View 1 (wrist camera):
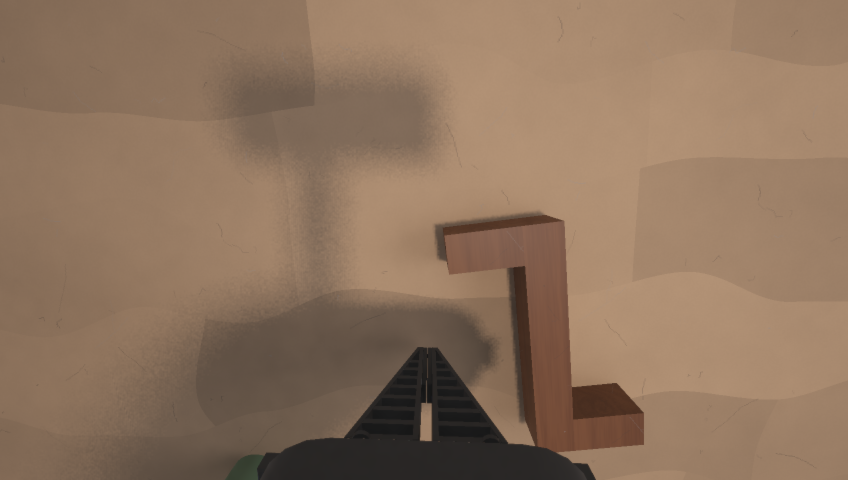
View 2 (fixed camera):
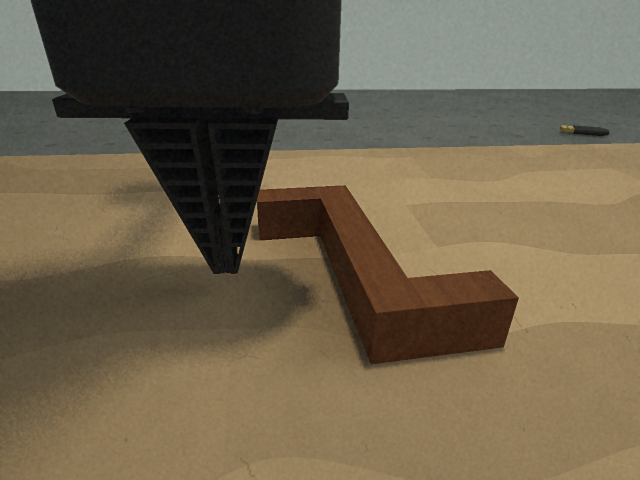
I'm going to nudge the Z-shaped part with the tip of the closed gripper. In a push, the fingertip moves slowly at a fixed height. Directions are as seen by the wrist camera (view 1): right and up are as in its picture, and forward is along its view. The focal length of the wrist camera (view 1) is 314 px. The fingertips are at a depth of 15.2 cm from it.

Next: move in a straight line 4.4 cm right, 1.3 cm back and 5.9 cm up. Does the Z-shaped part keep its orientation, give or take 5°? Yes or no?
No

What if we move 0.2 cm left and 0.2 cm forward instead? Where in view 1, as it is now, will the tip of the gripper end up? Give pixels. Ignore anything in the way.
(422, 354)

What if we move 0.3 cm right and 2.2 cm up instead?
(433, 309)
